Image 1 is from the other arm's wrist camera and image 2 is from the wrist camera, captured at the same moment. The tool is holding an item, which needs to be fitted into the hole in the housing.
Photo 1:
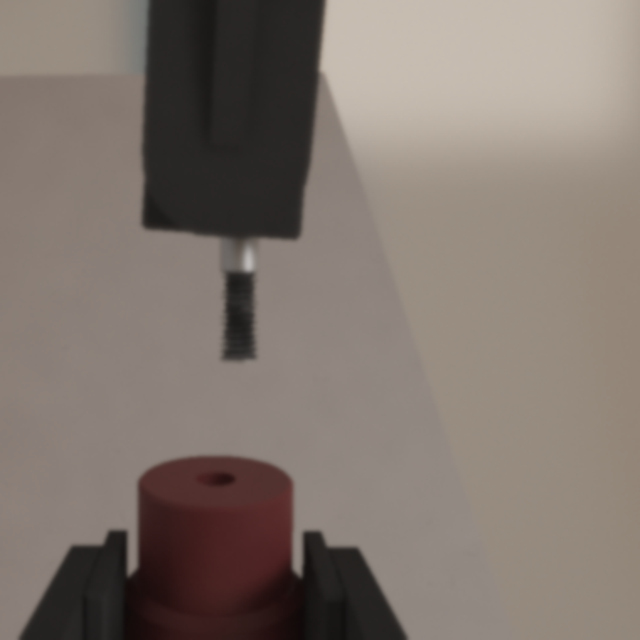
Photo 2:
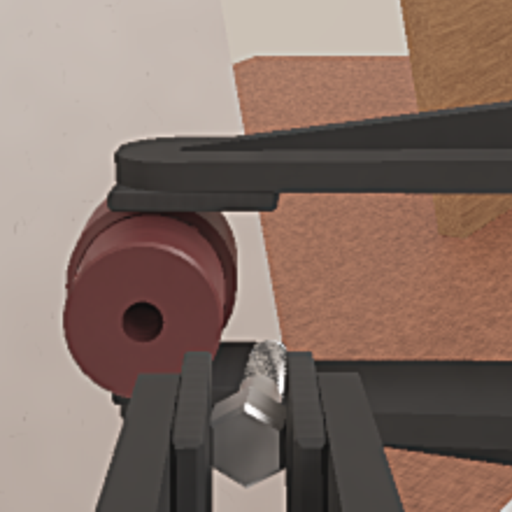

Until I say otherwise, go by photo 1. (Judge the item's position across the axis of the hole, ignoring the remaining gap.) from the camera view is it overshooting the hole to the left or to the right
to the right
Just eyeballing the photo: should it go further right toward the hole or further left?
It should go further left.
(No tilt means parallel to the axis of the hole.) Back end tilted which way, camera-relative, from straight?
Away from the camera.
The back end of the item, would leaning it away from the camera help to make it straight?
No
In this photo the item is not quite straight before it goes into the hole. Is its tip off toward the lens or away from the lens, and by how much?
Toward the lens, 7°
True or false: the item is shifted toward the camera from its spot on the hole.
True
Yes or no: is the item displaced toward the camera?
Yes
